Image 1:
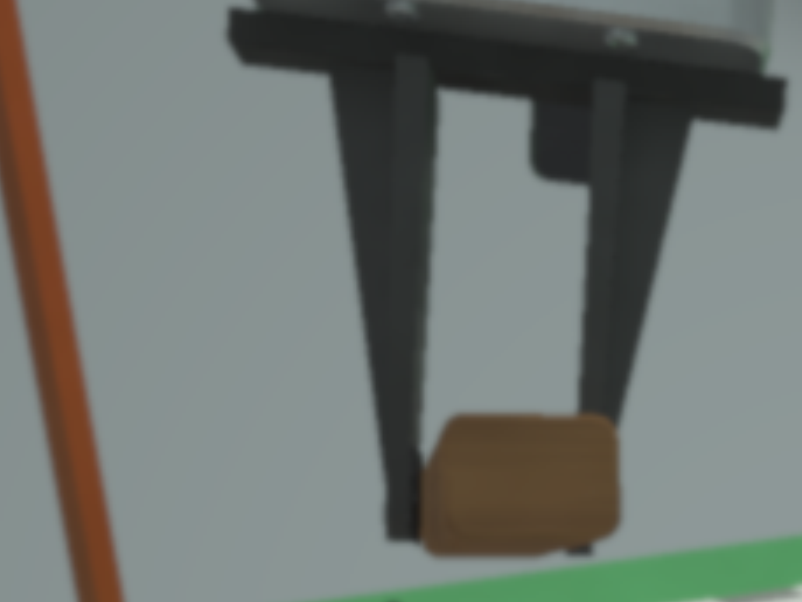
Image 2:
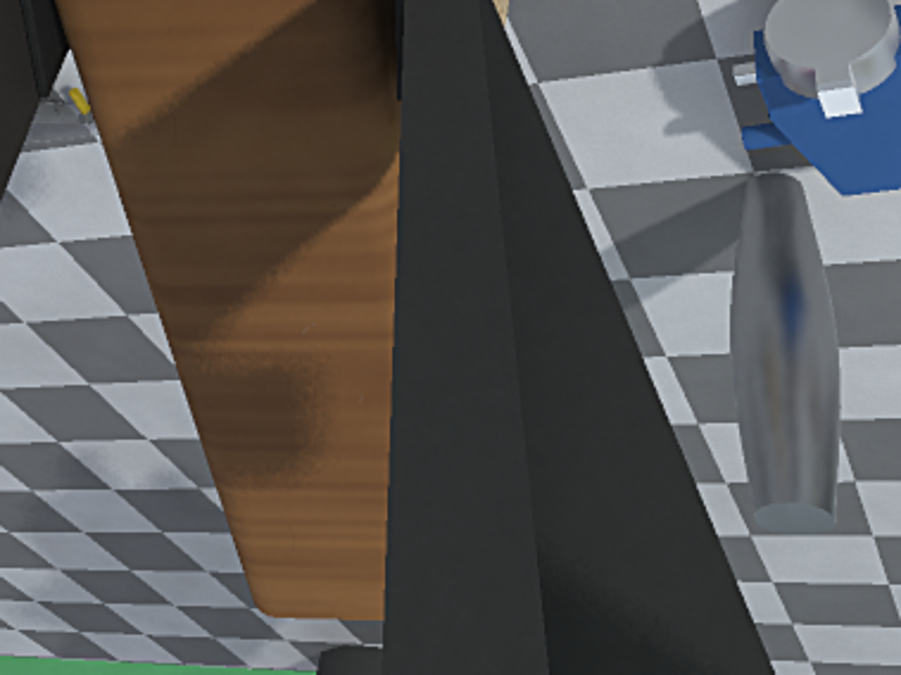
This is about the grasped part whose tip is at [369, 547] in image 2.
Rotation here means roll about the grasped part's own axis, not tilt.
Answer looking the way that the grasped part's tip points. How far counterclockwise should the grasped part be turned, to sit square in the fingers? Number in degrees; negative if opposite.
5

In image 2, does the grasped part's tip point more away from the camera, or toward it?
away

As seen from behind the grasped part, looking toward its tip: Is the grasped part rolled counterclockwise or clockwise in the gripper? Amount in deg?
clockwise, 5 degrees
